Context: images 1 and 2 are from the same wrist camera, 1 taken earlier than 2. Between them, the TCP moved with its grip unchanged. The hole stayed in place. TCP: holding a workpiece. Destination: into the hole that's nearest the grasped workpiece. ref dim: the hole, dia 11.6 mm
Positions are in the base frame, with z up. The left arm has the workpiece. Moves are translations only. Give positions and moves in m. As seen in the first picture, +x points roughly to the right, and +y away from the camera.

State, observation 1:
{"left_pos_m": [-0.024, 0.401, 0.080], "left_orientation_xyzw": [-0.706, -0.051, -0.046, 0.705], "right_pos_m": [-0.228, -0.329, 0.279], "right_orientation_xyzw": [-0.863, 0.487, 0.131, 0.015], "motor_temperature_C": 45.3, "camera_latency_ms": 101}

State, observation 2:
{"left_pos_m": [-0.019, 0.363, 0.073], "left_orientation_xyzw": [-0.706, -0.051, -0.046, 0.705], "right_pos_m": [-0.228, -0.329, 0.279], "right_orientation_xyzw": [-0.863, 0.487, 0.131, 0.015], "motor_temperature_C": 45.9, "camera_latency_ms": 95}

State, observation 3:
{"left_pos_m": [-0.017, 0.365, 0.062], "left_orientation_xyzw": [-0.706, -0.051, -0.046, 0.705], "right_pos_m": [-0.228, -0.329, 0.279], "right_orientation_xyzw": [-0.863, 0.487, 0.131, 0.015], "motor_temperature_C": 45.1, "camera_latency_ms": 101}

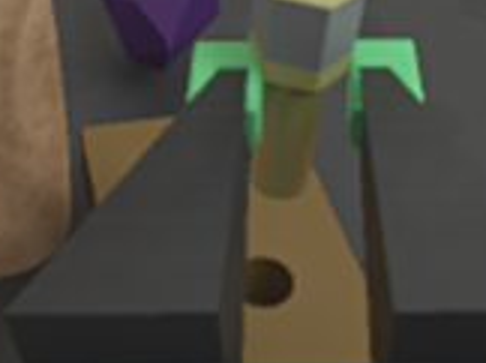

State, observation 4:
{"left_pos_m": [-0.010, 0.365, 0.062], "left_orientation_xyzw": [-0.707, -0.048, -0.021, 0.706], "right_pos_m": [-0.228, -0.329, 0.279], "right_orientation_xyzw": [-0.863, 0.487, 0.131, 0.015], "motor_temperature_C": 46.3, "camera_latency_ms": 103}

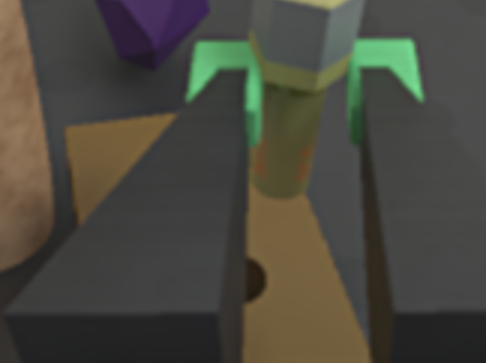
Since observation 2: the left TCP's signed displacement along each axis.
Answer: [0.009, 0.002, -0.011]
